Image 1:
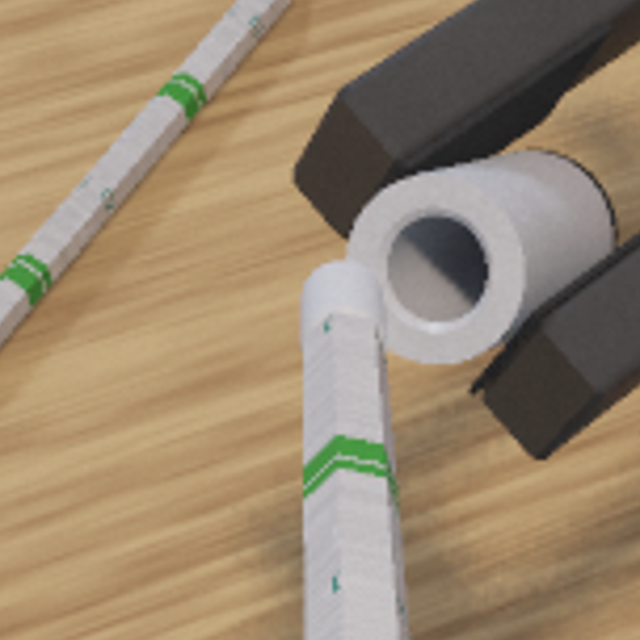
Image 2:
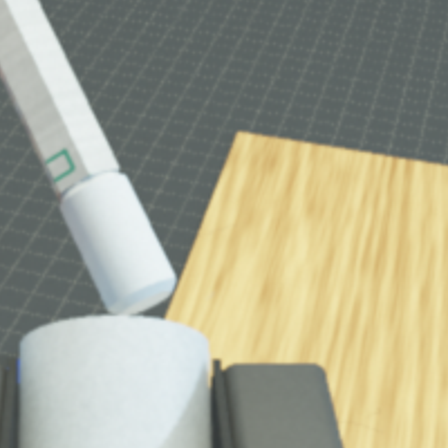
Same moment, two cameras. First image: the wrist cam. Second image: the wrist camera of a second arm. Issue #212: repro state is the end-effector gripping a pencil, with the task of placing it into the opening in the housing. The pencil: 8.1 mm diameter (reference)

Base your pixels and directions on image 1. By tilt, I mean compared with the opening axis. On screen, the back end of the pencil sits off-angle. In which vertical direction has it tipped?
Down
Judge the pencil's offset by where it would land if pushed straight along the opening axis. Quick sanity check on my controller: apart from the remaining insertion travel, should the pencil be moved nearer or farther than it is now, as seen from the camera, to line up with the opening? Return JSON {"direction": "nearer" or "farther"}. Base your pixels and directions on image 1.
{"direction": "nearer"}
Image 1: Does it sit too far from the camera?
Yes.
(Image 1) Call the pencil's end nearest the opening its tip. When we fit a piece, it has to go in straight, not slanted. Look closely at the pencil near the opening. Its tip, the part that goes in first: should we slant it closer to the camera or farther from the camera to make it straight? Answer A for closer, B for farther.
A
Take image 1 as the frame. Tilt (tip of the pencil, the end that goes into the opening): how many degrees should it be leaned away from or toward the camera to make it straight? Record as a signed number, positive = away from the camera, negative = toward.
-18°
